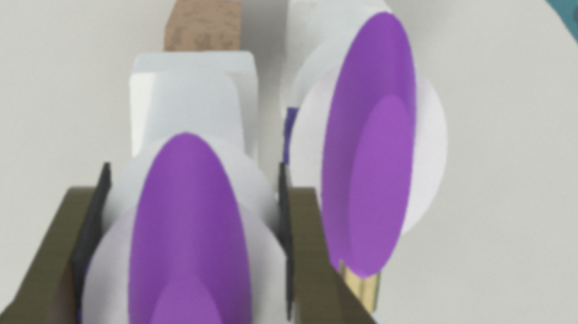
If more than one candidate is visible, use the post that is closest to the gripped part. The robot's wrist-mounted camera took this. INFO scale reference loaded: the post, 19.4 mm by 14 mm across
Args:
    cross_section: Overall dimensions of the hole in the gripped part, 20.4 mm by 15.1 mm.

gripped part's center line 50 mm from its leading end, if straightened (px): [171, 259]
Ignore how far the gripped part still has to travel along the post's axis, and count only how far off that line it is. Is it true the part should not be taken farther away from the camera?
Yes
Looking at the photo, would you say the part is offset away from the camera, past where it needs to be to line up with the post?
Yes
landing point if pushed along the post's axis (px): [198, 106]
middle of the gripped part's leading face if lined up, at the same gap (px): [196, 94]
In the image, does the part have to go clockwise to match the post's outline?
Yes.
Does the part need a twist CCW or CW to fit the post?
It needs a 5° twist CW.
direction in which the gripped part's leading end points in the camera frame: [-0.02, -0.25, 0.97]
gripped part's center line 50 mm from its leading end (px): [191, 270]
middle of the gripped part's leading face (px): [195, 121]
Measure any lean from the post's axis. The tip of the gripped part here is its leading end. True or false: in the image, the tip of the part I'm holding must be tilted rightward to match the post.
True
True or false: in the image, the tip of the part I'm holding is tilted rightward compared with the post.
False
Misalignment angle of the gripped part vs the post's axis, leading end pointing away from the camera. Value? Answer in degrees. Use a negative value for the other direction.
-1
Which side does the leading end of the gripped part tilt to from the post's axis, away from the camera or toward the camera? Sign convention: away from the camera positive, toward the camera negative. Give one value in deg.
-1
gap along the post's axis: 8.0 mm
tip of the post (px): [198, 81]
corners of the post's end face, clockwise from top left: [164, 28], [240, 34], [231, 133], [158, 127]
